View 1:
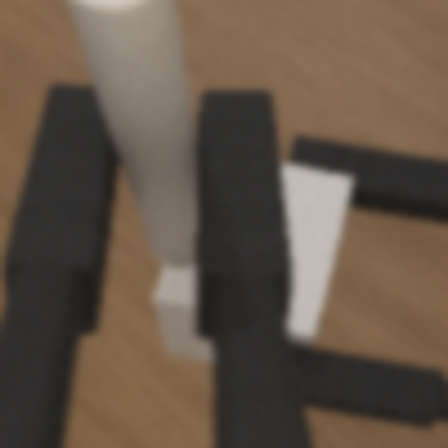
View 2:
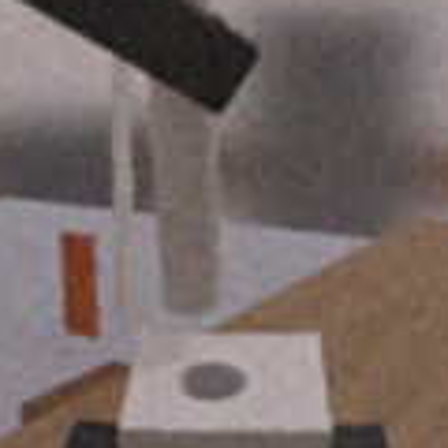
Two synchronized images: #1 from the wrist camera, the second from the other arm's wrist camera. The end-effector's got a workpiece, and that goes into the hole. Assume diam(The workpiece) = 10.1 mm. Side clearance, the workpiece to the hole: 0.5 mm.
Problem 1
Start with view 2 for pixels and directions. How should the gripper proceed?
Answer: Move the workpiece 2.8 mm to the right and 13.4 mm toward the viewer. Then guide it straight in.
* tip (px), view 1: [179, 240]
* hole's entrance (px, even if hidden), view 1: [259, 251]
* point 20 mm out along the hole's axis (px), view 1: [264, 216]
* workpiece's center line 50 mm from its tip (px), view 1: [154, 135]
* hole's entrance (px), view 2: [212, 381]
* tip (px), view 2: [193, 302]
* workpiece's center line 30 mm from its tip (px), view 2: [183, 128]
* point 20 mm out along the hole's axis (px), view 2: [210, 266]
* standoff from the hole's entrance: 7.1 mm
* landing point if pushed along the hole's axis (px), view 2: [194, 339]
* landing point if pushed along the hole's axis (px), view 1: [180, 251]
